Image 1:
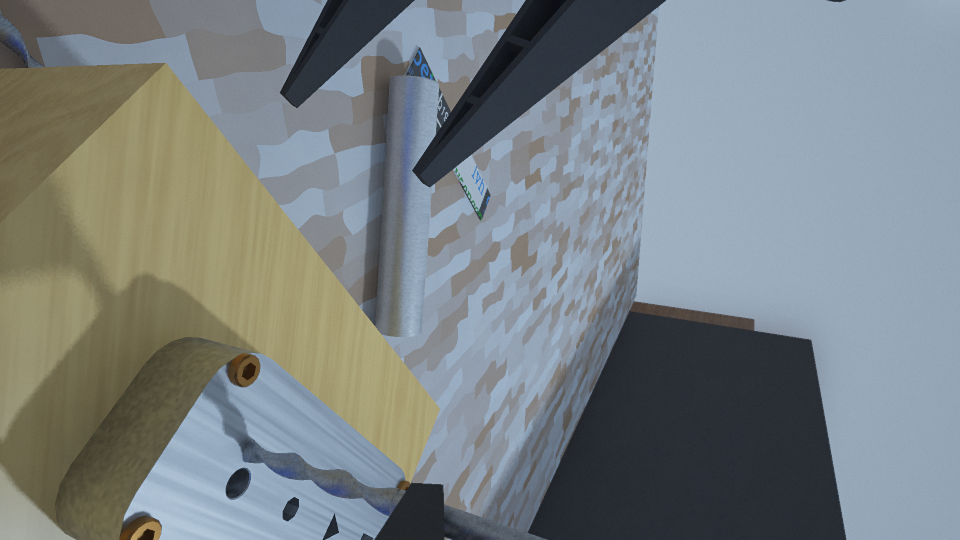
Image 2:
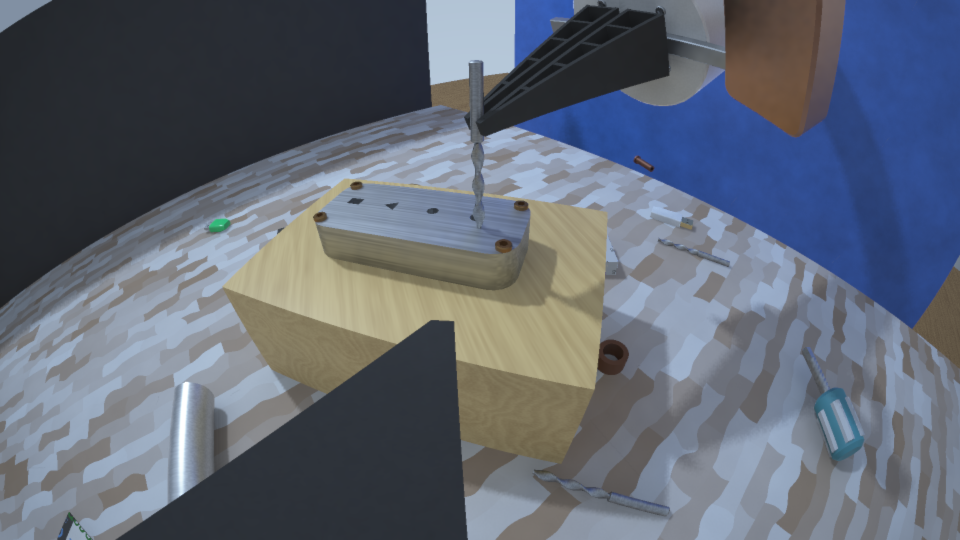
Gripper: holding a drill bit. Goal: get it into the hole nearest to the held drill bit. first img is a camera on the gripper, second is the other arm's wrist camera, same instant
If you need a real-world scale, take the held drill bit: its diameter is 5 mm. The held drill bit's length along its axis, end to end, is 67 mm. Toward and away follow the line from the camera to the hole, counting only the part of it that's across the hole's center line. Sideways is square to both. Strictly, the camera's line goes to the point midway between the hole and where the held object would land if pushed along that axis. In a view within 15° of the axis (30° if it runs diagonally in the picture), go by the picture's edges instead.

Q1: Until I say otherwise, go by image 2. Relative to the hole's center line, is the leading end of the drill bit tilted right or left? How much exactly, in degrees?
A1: 0°

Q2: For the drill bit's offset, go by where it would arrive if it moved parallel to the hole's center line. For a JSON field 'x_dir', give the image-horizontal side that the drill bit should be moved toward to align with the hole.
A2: left

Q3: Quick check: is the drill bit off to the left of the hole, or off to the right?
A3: It's off to the right.

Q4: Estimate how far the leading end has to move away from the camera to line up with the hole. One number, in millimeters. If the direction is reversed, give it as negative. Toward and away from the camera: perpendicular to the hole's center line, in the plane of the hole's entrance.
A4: 6.9

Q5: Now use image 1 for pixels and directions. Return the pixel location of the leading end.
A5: (248, 450)

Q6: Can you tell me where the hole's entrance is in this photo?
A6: (238, 483)

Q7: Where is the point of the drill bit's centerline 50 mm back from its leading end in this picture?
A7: (457, 525)

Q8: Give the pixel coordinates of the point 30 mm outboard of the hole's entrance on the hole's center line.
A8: (354, 529)

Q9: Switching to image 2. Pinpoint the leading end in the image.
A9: (478, 225)

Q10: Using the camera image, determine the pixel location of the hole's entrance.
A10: (477, 217)

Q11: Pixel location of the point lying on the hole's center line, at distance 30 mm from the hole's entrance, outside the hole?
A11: (475, 152)

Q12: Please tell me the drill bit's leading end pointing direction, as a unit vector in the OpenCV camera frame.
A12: [0.01, 0.78, 0.63]

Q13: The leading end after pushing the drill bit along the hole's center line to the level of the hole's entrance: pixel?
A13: (478, 225)

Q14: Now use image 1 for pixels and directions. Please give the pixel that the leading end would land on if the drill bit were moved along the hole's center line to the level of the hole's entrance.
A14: (247, 449)

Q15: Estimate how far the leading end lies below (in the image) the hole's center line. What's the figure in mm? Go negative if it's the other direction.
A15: -6.6

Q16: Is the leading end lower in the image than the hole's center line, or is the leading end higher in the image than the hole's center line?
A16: Higher
